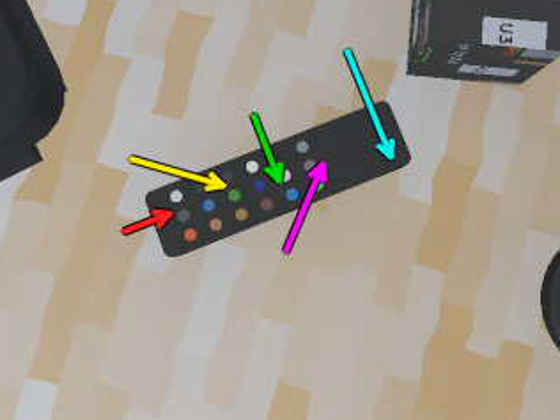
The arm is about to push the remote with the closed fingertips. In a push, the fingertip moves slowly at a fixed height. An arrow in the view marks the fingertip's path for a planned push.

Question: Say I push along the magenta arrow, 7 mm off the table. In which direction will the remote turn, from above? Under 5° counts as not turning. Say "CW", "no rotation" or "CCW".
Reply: CCW
